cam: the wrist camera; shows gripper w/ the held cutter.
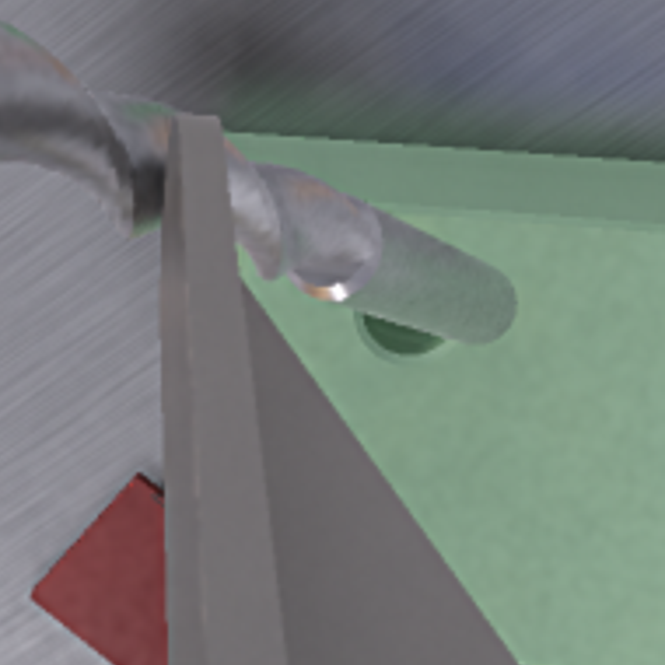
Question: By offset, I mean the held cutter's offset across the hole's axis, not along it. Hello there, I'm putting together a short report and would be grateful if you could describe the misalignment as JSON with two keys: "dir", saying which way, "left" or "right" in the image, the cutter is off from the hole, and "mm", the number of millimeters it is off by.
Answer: {"dir": "right", "mm": 6.7}
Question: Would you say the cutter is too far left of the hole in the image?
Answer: No
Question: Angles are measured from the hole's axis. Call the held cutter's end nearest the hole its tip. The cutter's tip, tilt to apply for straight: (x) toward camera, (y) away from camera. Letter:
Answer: x
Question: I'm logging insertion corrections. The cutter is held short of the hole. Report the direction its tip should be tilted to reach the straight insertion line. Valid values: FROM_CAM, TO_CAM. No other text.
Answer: TO_CAM
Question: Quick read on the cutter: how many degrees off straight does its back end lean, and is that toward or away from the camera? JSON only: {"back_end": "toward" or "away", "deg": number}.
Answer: {"back_end": "toward", "deg": 29.4}
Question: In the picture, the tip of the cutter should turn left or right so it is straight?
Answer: left
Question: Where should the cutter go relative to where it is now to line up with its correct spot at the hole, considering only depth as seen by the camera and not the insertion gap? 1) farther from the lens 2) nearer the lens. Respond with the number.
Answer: 1
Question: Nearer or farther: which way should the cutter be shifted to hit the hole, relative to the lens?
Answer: Farther
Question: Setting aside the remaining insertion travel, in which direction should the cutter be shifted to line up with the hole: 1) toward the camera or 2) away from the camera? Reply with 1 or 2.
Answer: 2
